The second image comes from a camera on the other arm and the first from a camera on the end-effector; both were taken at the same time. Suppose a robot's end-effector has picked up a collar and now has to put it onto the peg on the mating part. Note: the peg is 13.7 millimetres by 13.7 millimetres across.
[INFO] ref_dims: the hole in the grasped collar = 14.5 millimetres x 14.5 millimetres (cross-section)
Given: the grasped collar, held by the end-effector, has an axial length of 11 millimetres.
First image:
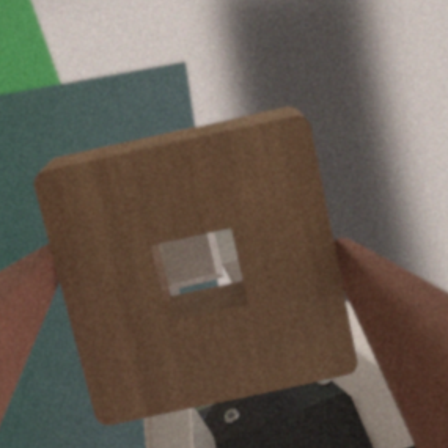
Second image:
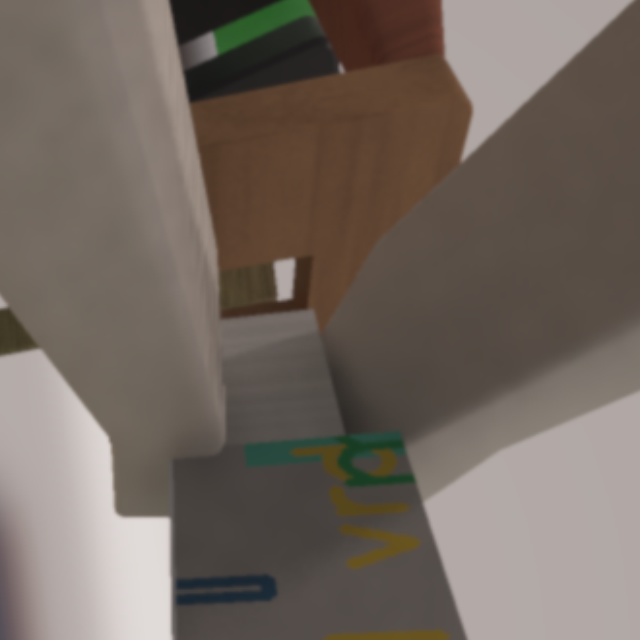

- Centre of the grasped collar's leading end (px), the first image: (199, 253)
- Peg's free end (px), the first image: (188, 256)
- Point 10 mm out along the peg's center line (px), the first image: (189, 265)
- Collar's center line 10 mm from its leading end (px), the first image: (199, 273)
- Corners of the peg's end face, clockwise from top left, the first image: (161, 239), (205, 228), (216, 273), (171, 284)
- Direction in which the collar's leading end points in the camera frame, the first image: [-0.01, -0.15, 0.99]
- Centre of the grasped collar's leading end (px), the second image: (257, 309)
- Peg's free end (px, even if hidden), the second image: (251, 360)
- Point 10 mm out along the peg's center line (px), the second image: (246, 321)
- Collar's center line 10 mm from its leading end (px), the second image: (248, 269)
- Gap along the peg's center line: 21 mm
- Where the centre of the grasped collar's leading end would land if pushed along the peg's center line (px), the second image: (270, 386)
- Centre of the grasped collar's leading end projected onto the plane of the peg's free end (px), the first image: (195, 235)

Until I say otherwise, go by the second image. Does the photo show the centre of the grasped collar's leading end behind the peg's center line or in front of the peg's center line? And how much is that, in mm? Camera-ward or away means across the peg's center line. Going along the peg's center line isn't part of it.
Behind, 4 mm

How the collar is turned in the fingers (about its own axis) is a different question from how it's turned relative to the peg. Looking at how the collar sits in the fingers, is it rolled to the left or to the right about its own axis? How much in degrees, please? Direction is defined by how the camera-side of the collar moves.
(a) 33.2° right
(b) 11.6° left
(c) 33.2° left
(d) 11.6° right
d

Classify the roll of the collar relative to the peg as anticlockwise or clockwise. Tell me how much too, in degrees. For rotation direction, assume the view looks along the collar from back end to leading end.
Clockwise, 0.5°

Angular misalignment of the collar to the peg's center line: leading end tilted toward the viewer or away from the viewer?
Away

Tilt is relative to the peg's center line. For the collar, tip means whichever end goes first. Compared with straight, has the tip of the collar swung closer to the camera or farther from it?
farther

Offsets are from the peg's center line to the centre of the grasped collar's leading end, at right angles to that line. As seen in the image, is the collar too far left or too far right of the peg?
Too far right

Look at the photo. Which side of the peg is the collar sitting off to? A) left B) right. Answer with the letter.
B
